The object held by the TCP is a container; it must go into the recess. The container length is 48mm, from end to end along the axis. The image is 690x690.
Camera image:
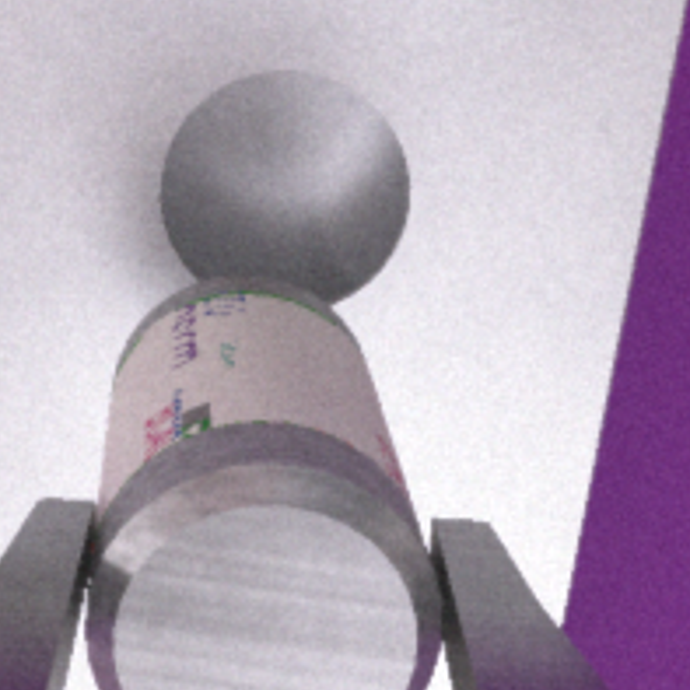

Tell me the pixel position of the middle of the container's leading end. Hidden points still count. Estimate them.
(240, 393)
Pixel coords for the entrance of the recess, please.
(284, 195)
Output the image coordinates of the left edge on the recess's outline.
(160, 195)
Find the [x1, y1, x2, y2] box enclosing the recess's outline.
[160, 70, 410, 314]
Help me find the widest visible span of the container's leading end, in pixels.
213 px
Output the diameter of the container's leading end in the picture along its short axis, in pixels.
199 px
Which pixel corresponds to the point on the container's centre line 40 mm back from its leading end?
(260, 589)
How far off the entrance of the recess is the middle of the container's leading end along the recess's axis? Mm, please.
Can't tell exactly from nearly end-on: roughly 11 to 29 mm. A look from the side would help.
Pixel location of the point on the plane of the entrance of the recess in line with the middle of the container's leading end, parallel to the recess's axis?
(243, 329)
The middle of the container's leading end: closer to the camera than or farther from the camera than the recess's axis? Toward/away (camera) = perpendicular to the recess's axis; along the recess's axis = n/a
Farther
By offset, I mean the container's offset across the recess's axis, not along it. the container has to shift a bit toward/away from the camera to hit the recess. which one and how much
toward, 14.2 mm
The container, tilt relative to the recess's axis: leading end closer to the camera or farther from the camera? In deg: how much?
Farther, 0.1 deg
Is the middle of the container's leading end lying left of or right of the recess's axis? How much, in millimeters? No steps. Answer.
Left, 4.3 mm
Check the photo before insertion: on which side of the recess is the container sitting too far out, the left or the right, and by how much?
The left, 4.3 mm
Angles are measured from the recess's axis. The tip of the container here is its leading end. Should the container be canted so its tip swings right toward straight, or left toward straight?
Right
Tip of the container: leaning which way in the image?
Left
